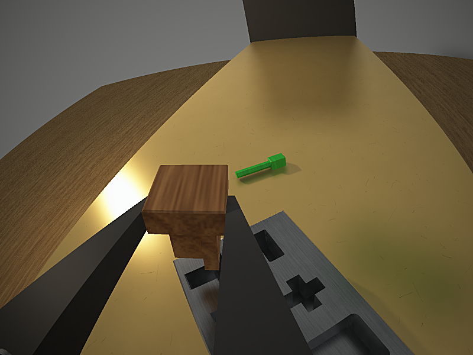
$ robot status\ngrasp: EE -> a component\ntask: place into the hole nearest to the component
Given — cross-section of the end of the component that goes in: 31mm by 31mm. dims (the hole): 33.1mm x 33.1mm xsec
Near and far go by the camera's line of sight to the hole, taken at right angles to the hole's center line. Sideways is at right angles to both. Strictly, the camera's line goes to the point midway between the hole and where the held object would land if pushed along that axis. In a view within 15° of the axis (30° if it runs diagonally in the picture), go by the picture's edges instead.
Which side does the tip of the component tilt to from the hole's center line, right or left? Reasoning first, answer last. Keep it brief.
Tip at (197, 251)
50 mm back along its center line: (189, 196)
If it were straight, that would be at (174, 198)
The difference has a component of 14.5 px right
At about 1.72 px/mm, that's 14.5 / 1.72 = 8.4 mm
Its rear end leans asin(8.4 / 50) = 10° that way, so its tip points left
Final answer: Left

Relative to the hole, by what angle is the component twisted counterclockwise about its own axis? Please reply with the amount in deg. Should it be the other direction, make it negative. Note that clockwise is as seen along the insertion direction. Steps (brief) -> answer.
Across its tip, its midline runs from (176, 250) to (220, 251)
Matched to the hole, that would run from (176, 258) to (218, 244)
So it's rolled about 24° clockwise
Final answer: -24

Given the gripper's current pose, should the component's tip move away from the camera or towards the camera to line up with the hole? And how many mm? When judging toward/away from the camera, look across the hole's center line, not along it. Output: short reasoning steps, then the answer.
Tip at (197, 251), hole at (207, 273)
Gap along the axis ≈ 28.6 mm
Pushed straight in, it lands at (208, 273)
Its miss has a component of 0.9 px towards the camera
Scale that way ≈ 1.02 px/mm
Offset = 0.9 / 1.02 = 0.9 mm
Final answer: 0.9 mm away

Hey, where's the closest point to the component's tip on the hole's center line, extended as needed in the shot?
(196, 251)
